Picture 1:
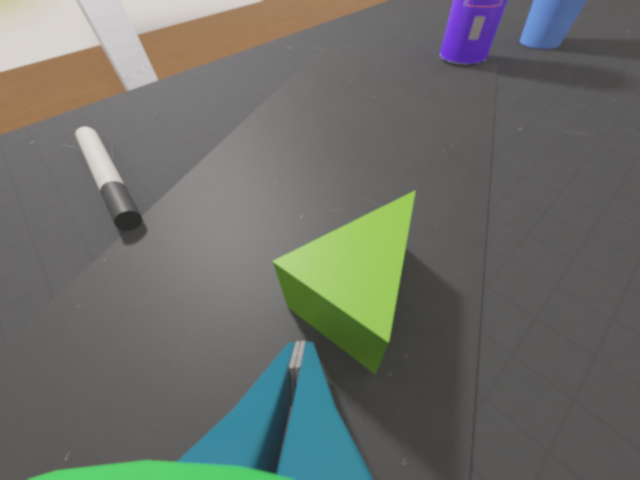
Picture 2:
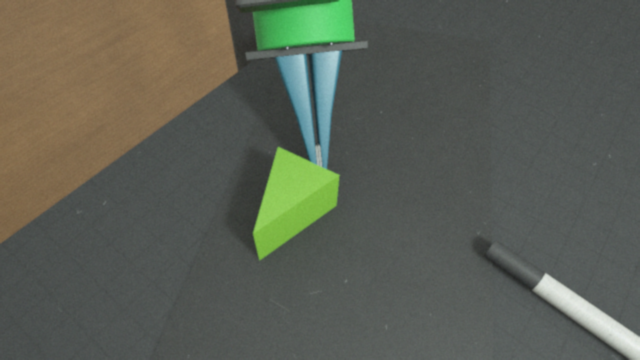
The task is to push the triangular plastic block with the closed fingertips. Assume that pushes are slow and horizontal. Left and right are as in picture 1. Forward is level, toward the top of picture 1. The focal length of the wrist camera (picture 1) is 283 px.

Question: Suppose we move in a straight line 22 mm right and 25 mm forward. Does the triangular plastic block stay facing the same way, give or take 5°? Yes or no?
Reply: Yes

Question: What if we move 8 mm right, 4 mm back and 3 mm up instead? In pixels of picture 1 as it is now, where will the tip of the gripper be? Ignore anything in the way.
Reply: [318, 364]
